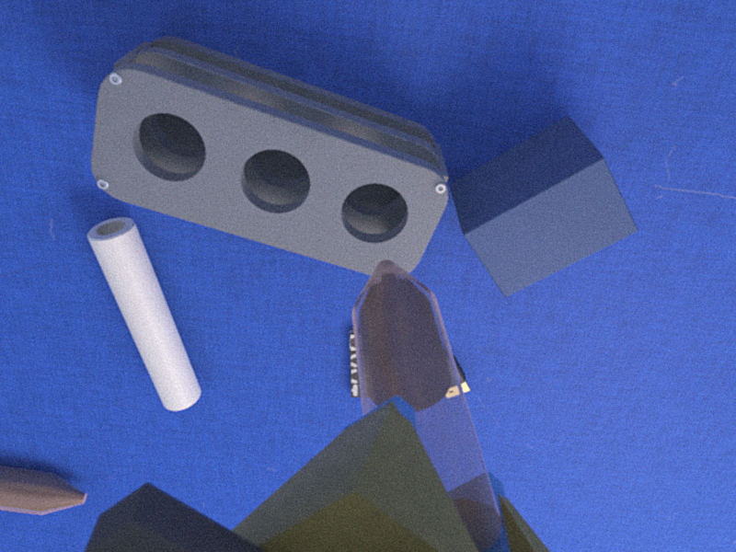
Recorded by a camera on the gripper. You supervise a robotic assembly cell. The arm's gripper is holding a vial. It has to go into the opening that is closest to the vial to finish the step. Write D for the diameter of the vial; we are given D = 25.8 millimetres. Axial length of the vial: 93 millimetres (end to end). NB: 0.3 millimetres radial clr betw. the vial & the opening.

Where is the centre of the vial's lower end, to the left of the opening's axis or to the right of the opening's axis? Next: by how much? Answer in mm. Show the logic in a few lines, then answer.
Tip at (386, 267), opening at (374, 214)
Gap along the axis ≈ 42.3 mm
Pushed straight in, it lands at (383, 208)
Its miss has a component of 8.8 px to the right
Scale that way ≈ 2.57 px/mm
Offset = 8.8 / 2.57 = 3.4 mm
Answer: 3.4 mm right

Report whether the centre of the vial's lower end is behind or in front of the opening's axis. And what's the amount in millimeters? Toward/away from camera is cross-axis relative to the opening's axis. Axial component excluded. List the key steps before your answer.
Tip at (386, 267), opening at (374, 214)
Gap along the axis ≈ 42.3 mm
Pushed straight in, it lands at (383, 208)
Its miss has a component of 5.6 px toward the viewer
Scale that way ≈ 2.29 px/mm
Offset = 5.6 / 2.29 = 2.4 mm
Answer: 2.4 mm in front

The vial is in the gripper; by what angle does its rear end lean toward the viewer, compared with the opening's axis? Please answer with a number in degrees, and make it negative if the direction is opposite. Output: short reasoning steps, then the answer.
If it were straight, the vial would be seen about 33° from end-on
It's seen about 37° from end-on
Its rear end leans 37 - 33 = 4° away from the viewer, so its tip points toward the viewer
Answer: -4
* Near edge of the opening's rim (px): (373, 183)
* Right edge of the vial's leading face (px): (395, 266)
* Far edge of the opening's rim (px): (375, 243)
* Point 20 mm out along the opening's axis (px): (375, 240)
